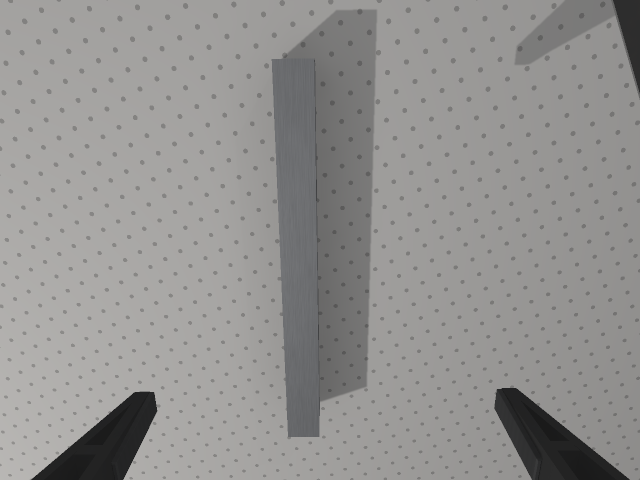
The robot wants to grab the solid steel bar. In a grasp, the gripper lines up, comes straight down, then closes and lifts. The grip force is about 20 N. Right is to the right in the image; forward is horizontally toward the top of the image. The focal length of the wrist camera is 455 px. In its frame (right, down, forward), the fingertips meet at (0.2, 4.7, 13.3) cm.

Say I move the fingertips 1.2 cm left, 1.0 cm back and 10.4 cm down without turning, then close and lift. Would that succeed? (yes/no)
no

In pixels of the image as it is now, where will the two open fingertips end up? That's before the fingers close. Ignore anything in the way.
(205, 283) and (396, 280)

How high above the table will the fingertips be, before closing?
3.5 cm

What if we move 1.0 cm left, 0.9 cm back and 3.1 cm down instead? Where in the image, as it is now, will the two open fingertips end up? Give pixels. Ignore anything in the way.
(159, 365) and (432, 363)

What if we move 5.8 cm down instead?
(204, 307) and (444, 304)

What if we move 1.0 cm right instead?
(188, 401) and (527, 398)

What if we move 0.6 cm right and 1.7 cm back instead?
(183, 446) and (508, 443)

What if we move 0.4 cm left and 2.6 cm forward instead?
(131, 322) and (494, 318)

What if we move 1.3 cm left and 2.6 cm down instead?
(144, 351) and (430, 348)

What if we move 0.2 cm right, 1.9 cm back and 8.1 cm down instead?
(223, 321) and (431, 319)

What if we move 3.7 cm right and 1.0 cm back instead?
(284, 428) and (616, 425)
